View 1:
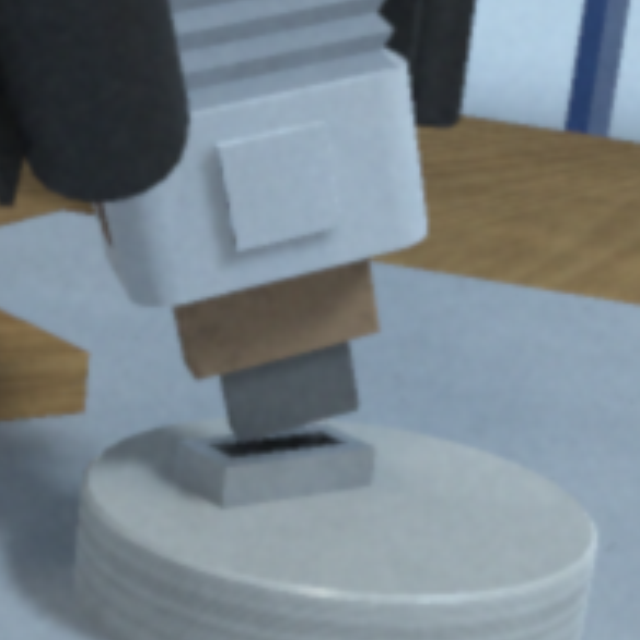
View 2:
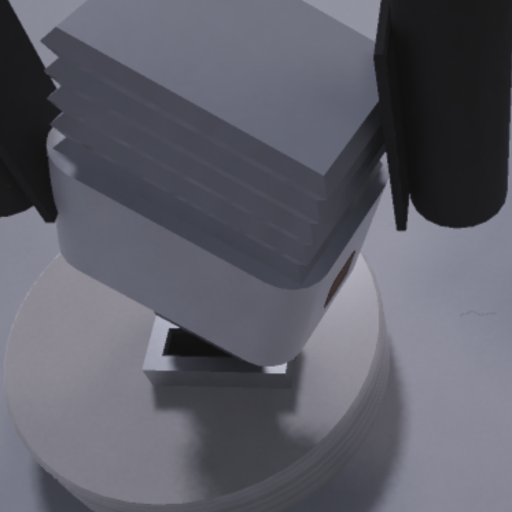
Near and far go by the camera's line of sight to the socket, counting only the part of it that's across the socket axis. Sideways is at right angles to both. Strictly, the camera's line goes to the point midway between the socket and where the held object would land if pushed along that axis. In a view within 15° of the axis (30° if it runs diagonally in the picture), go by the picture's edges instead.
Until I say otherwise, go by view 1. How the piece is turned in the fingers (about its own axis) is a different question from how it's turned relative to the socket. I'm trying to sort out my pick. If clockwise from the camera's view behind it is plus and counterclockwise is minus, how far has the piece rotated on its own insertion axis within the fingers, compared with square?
20.9°
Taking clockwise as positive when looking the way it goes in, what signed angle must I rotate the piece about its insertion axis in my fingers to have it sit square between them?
-20.9°
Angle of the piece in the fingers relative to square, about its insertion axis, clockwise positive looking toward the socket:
+20.9°
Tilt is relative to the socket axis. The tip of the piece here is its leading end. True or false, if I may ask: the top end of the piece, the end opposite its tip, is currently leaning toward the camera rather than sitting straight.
True
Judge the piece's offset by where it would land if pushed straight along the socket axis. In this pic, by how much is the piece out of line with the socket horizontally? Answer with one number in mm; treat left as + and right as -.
-1.9 mm
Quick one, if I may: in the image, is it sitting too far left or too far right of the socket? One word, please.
right
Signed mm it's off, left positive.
-1.9 mm
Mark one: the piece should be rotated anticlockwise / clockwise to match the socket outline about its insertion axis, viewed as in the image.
anticlockwise
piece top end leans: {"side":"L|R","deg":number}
{"side":"L","deg":14.9}
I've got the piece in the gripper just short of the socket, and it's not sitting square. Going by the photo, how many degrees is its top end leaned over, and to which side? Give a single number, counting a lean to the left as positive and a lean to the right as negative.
14.9°
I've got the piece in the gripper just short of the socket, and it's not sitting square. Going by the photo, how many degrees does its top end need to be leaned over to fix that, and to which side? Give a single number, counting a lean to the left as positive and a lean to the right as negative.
-14.9°
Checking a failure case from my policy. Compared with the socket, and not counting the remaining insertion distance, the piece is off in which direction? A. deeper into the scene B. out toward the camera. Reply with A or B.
A
